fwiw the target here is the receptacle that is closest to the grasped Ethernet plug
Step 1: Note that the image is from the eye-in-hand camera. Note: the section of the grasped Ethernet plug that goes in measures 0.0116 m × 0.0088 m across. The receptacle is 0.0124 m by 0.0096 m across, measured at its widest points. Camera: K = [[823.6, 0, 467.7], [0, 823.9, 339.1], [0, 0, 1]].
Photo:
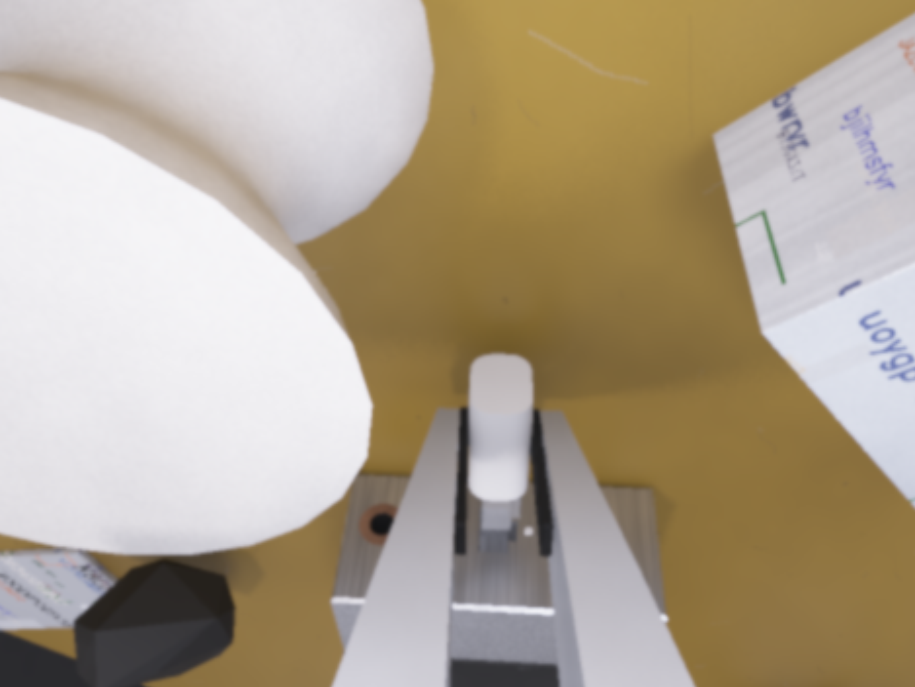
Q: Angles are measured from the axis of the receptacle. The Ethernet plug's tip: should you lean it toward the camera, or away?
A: away
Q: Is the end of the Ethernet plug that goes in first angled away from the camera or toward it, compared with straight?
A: toward
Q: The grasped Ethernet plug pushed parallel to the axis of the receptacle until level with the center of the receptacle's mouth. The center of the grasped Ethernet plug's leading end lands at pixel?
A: [495, 536]
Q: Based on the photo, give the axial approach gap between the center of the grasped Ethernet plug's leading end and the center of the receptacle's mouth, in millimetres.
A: 13 mm
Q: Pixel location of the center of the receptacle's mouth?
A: [494, 529]
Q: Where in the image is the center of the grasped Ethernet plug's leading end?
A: [496, 509]
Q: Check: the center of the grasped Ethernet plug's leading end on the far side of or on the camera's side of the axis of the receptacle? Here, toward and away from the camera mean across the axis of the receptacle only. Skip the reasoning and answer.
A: Camera's side
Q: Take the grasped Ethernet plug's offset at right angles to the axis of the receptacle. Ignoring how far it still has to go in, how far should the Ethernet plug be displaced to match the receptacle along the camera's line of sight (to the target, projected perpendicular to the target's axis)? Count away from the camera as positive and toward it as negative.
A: +2 mm
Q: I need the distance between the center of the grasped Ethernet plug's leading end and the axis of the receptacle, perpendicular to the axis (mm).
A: 2 mm
